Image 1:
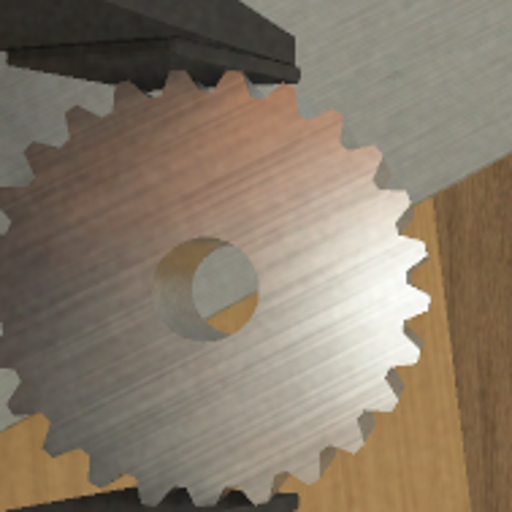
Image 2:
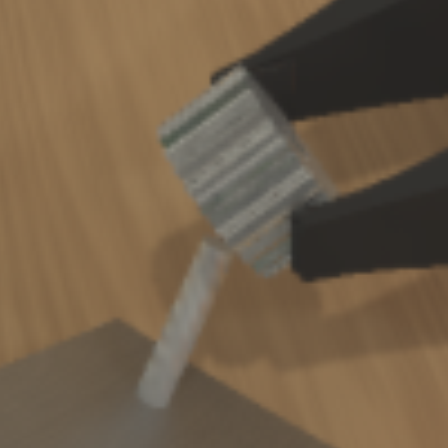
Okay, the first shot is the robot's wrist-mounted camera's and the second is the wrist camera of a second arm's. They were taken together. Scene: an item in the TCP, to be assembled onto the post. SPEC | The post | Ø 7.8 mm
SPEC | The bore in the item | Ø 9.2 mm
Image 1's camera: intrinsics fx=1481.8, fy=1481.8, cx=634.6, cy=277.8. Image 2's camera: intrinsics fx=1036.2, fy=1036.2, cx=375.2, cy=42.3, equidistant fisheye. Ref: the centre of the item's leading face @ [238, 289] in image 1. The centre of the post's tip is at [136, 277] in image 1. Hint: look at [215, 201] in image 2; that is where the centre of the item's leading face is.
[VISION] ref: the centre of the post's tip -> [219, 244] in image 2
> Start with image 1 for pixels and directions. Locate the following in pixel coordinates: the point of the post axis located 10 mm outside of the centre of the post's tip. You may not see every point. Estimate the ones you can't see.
[160, 305]
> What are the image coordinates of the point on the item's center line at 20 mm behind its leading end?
[206, 289]
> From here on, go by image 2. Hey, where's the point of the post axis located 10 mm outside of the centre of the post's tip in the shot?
[238, 203]
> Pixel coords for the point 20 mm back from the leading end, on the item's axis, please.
[293, 143]
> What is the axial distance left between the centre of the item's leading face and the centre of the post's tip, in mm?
10.3 mm
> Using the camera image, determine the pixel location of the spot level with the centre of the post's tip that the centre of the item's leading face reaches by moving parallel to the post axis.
[196, 244]
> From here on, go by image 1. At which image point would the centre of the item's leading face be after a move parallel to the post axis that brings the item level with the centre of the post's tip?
[210, 261]
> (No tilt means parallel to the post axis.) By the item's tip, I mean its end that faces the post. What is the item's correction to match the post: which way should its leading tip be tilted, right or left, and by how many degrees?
Left, 21 degrees
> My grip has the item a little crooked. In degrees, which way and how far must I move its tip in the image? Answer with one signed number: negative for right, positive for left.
21°
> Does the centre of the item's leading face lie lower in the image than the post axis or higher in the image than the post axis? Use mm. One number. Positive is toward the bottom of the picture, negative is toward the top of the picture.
-0.4
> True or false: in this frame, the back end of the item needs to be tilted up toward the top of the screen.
False
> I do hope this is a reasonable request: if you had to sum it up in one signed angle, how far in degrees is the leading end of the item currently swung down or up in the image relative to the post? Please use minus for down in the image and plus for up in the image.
-19°
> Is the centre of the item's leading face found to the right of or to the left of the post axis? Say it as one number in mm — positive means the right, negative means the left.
7.8
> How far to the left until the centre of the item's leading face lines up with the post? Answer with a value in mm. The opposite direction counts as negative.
7.8
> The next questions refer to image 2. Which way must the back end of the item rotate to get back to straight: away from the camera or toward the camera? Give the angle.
Toward the camera, 5°
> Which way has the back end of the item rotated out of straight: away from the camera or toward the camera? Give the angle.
Away from the camera, 5°
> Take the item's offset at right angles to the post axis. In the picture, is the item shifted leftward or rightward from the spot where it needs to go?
It's shifted leftward.
